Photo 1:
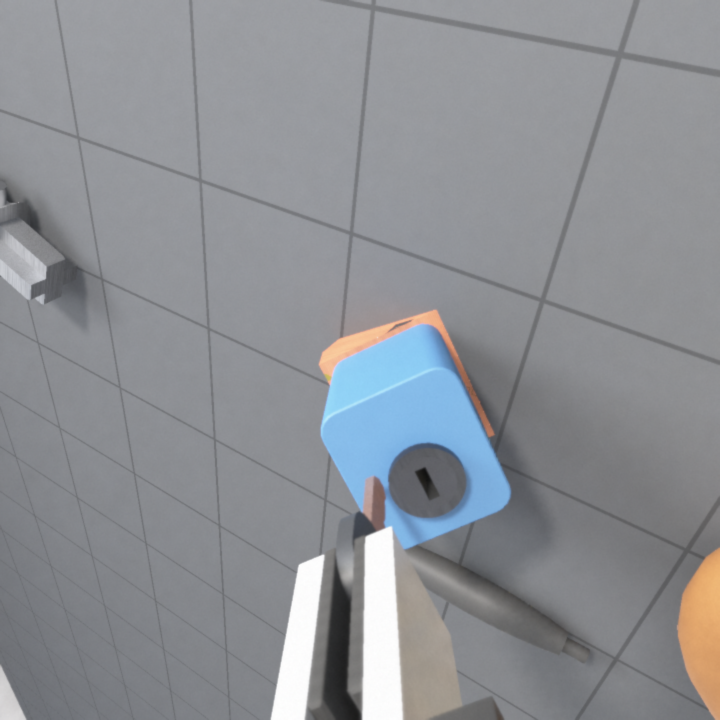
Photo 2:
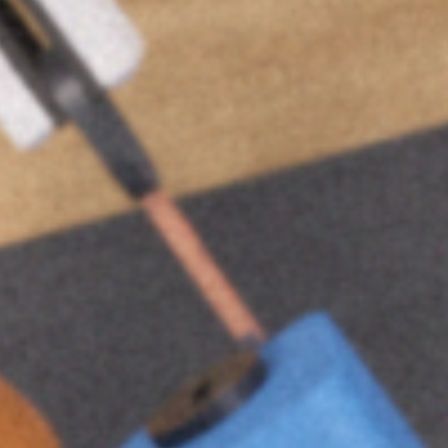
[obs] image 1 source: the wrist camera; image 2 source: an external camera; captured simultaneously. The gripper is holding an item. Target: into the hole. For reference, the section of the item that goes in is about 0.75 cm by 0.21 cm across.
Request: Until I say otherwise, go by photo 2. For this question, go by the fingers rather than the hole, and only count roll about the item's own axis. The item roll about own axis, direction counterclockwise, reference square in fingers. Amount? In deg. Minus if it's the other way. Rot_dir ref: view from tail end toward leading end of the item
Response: 0
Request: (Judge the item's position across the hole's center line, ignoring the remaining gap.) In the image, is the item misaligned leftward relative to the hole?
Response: No
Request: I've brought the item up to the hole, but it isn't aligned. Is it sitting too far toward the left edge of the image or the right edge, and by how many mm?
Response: The right edge, 9.1 mm
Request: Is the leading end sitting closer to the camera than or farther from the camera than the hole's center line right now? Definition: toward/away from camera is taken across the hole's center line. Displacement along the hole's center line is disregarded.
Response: Closer
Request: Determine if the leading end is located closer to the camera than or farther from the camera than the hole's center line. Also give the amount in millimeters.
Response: 6.9 mm closer
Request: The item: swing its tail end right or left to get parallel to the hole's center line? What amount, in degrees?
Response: 1 degree left
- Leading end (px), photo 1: (377, 484)
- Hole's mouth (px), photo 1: (427, 483)
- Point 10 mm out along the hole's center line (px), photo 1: (431, 506)
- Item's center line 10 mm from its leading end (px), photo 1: (376, 507)
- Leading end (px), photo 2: (257, 345)
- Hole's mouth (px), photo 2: (201, 392)
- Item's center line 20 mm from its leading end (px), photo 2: (165, 214)
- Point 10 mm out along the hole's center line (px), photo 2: (154, 329)
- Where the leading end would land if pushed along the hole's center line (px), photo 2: (266, 358)
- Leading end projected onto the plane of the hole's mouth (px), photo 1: (377, 480)
